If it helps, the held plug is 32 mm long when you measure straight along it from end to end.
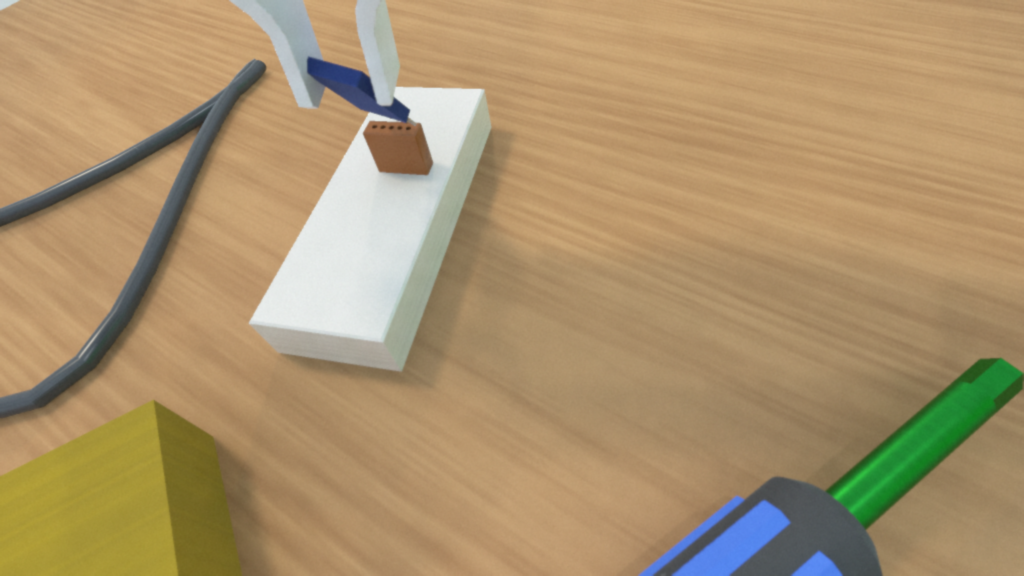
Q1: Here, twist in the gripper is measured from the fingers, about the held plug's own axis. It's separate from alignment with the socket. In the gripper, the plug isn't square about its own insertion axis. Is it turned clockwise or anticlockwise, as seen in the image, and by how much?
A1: clockwise, 21.2°
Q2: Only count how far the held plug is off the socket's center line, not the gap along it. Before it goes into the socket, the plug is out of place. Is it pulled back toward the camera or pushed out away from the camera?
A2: Pulled back
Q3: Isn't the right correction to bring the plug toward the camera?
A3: No
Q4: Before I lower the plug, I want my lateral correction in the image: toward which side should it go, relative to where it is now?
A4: The left.
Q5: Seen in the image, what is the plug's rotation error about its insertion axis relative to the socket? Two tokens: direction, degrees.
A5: clockwise 13.2
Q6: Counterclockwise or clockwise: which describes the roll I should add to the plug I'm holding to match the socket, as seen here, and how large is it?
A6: Counterclockwise, 13.2°.
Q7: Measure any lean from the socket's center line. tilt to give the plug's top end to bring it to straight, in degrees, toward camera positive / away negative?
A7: -30.2°
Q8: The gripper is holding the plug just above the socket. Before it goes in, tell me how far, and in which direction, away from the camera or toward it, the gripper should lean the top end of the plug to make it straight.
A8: 30.2 degrees, away from the camera
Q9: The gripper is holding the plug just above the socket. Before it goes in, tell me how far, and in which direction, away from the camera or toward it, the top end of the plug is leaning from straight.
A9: 30.2 degrees, toward the camera
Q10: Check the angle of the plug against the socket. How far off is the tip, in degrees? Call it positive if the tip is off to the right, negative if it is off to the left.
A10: +18.3°
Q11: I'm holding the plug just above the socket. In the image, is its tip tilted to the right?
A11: Yes
